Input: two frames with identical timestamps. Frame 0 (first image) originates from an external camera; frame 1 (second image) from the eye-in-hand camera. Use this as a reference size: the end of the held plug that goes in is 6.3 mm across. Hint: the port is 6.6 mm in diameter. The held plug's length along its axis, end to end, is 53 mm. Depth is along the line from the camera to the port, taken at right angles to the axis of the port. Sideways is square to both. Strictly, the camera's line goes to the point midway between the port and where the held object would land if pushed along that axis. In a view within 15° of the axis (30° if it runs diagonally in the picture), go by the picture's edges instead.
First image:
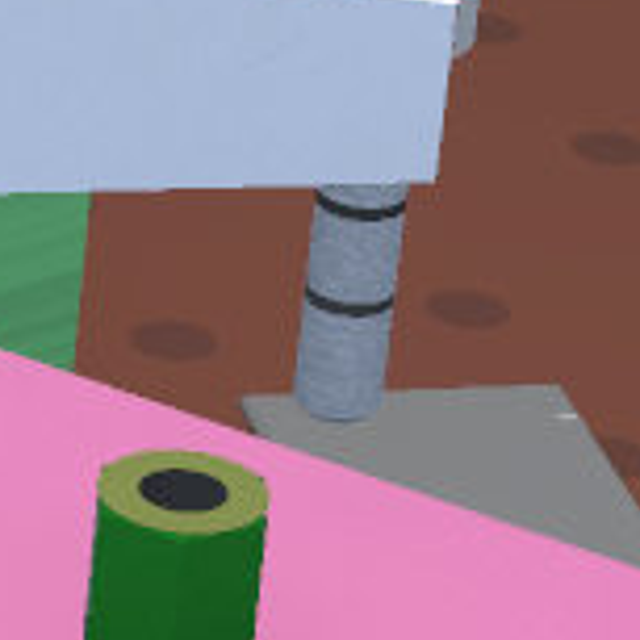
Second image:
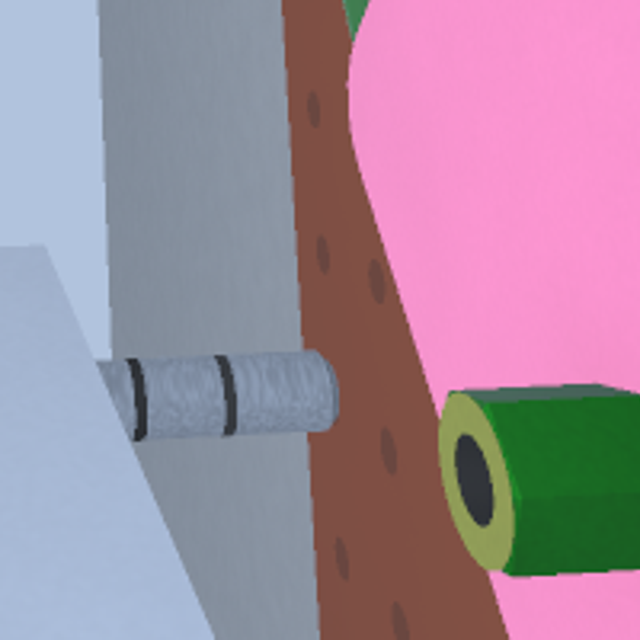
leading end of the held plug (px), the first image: (336, 409)
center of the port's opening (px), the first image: (183, 491)
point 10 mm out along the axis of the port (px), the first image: (196, 367)
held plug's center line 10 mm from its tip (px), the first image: (350, 284)
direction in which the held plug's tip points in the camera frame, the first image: [-0.12, 0.92, 0.37]
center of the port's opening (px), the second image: (474, 479)
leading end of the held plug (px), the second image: (330, 389)
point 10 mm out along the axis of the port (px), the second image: (349, 486)
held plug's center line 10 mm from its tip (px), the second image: (215, 395)
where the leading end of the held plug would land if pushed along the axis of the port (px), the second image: (421, 385)
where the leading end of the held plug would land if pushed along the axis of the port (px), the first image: (324, 507)
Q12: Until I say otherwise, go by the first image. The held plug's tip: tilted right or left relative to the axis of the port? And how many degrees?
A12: 0°
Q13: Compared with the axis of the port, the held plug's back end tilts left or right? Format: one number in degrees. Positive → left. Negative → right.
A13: 0
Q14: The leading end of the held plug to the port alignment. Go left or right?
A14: left
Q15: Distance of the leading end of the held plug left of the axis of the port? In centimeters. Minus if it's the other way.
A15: -1.02
